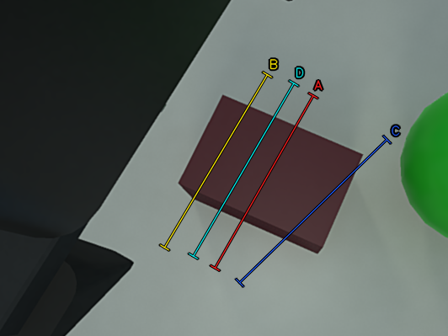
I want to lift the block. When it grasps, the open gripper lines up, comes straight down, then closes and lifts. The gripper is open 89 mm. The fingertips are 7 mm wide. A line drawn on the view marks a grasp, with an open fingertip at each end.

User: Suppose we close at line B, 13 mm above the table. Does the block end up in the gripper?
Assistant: Yes
